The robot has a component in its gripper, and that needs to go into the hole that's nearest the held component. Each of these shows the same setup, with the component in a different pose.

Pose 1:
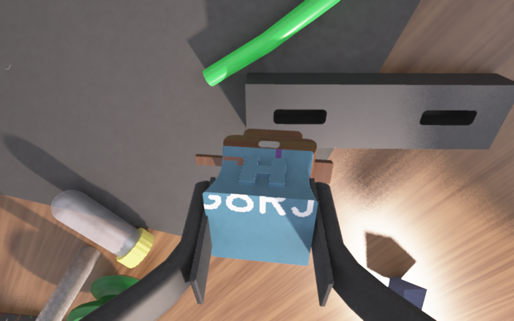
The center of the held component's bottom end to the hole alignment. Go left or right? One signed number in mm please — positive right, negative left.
11
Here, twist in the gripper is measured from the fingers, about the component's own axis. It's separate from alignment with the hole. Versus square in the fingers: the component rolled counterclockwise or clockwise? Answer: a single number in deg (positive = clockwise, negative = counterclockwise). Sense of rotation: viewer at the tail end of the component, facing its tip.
0
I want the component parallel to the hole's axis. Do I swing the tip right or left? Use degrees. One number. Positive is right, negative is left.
-6
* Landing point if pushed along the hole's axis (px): (272, 117)

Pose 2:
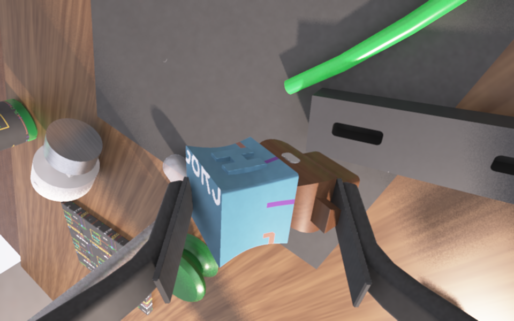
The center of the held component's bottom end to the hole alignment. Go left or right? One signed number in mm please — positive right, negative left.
0
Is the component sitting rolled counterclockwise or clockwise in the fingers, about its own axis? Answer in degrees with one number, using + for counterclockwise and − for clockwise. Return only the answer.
-9
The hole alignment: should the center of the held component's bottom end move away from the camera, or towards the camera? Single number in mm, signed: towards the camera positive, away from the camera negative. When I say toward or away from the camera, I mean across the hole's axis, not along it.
-3
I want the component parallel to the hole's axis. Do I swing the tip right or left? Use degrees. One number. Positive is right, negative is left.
-32
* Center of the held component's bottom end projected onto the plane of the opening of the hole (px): (359, 128)

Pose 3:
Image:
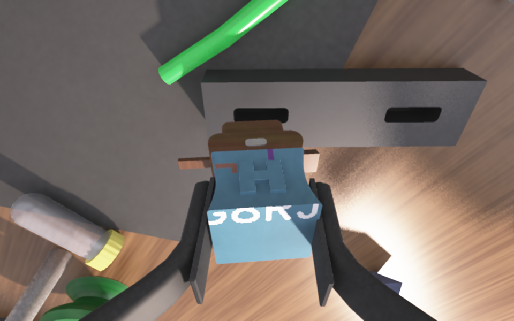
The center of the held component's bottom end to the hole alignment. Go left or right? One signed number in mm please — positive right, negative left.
3
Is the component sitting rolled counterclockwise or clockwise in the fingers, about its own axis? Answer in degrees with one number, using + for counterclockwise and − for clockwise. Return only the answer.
0
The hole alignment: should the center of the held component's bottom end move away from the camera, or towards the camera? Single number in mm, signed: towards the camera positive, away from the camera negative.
-1
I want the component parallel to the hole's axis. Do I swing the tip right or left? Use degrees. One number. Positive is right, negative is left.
4
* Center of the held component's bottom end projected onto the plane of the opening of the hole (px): (252, 112)
